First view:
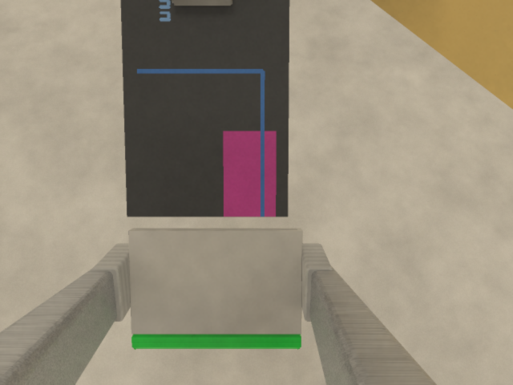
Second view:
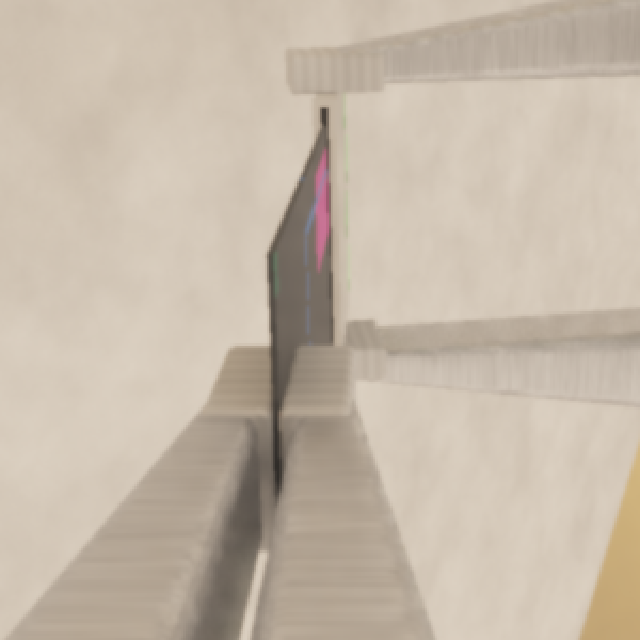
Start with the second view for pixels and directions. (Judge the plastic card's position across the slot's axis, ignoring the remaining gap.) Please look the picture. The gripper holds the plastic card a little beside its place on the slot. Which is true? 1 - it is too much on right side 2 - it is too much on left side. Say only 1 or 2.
1
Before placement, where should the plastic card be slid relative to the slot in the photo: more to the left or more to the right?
It should be slid more to the left.
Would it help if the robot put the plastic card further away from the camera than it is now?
No
